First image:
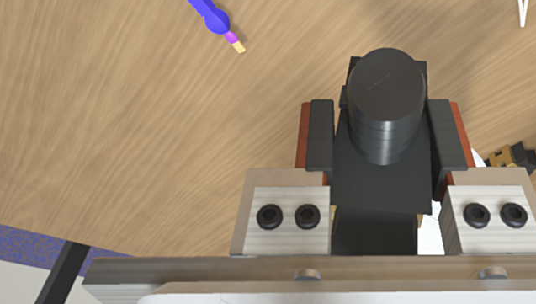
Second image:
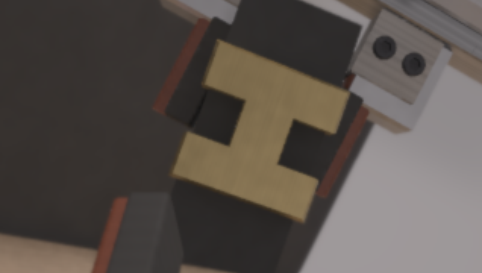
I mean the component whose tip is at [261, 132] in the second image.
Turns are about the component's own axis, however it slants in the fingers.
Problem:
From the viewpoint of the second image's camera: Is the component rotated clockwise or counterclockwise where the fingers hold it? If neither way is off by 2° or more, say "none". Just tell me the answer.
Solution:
Counterclockwise

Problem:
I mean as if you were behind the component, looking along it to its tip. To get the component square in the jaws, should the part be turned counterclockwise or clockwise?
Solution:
Counterclockwise

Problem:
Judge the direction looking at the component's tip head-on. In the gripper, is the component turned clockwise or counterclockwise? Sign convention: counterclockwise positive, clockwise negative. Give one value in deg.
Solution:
+8

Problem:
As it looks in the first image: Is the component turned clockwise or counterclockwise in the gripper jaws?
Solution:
Clockwise

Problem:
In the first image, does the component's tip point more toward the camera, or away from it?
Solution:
Away
